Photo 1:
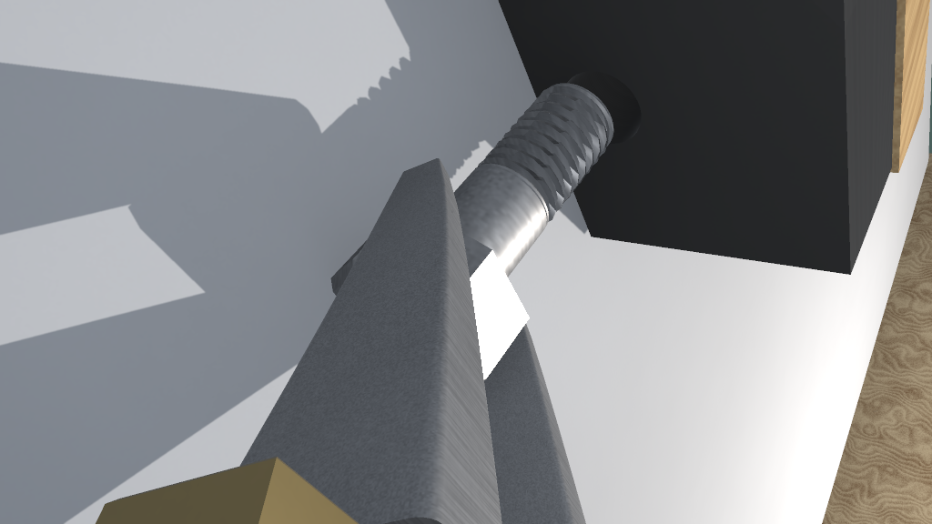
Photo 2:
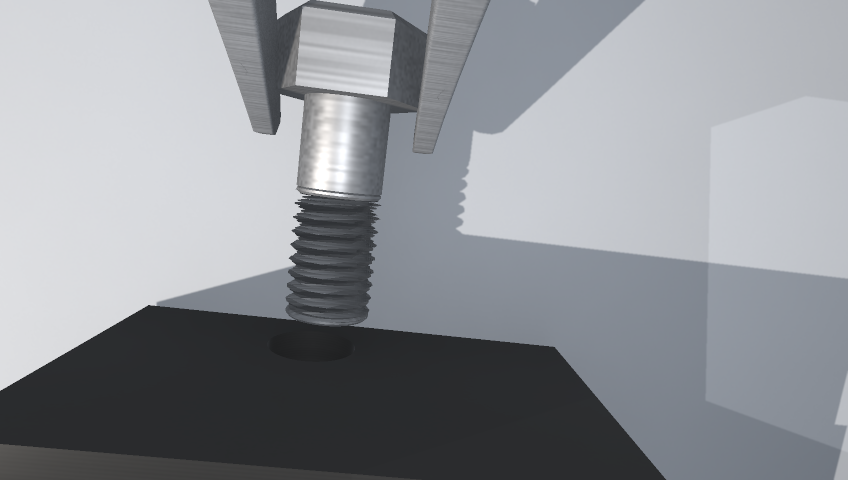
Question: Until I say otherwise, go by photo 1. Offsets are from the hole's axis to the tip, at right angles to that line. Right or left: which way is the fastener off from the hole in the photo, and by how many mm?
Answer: Left, 3.1 mm
